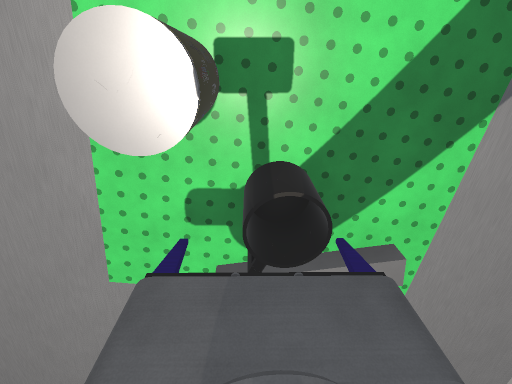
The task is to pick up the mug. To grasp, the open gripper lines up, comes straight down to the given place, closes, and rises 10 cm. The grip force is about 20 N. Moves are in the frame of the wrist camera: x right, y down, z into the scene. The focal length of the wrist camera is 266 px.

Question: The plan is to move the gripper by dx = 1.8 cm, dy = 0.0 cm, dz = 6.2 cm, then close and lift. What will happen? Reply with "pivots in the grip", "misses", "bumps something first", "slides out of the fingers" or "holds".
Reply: holds
